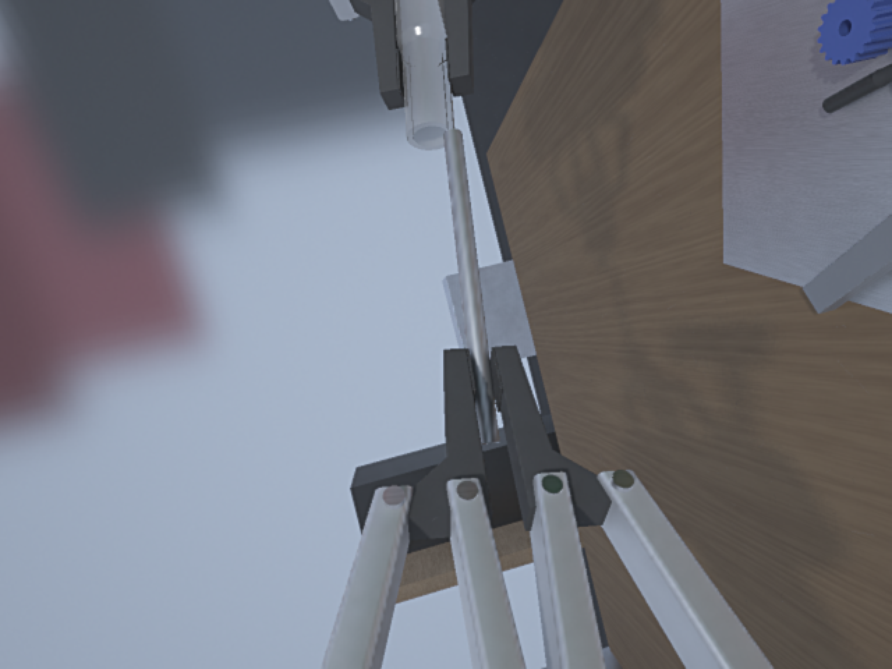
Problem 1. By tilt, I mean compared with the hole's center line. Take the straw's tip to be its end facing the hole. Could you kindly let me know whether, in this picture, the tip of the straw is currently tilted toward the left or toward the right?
The tip is tilted toward the left.
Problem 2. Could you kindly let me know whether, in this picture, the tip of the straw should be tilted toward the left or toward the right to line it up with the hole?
The tip should be tilted toward the right.
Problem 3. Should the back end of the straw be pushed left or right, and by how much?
Left, 2°
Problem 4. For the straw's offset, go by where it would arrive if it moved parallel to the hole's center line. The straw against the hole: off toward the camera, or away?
toward the camera
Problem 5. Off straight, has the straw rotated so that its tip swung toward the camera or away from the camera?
Away from the camera
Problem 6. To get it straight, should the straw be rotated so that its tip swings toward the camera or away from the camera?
Toward the camera
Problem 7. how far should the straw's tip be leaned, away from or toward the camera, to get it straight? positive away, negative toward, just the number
-3°
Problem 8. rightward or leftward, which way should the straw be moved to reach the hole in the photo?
leftward
